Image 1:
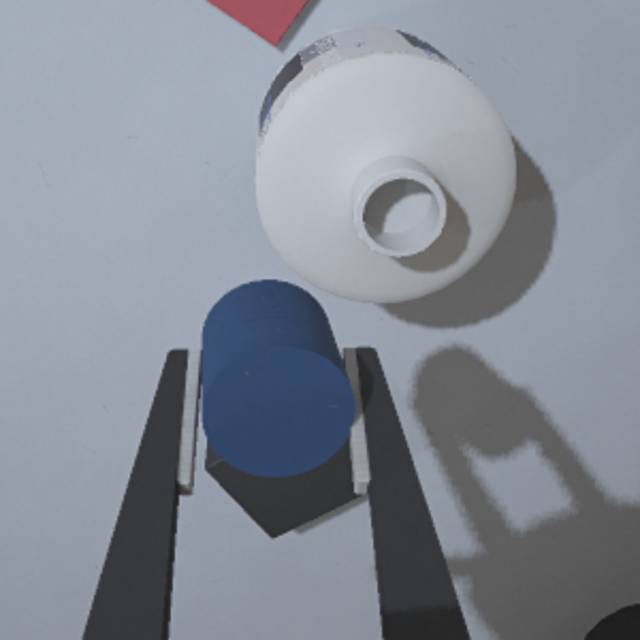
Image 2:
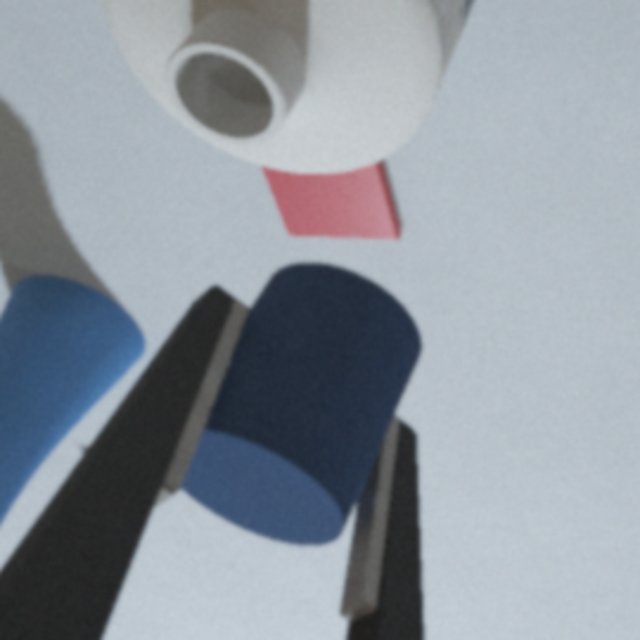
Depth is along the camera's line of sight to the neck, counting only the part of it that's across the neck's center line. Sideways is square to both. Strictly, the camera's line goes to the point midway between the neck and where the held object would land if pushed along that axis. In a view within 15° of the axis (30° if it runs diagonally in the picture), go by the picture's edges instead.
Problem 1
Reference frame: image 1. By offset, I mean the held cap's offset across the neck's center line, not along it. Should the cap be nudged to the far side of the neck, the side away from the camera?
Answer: No
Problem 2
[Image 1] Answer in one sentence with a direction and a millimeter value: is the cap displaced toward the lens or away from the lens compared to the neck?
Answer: It is displaced 6.4 mm away from the lens.
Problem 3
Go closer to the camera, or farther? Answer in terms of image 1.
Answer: Closer.
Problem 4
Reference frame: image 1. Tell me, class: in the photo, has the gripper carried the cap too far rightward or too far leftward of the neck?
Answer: It has carried it too far leftward.
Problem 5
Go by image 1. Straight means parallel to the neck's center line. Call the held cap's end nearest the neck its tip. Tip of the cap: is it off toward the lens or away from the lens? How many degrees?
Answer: Away from the lens, 3°
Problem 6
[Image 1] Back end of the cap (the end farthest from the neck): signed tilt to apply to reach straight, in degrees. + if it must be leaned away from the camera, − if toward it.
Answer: 3°
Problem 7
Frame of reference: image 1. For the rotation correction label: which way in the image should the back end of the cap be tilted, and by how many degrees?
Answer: Left, 5°
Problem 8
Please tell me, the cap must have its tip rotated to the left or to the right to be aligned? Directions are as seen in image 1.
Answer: To the right.
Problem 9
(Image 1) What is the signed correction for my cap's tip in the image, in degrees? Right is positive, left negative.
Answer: 5°
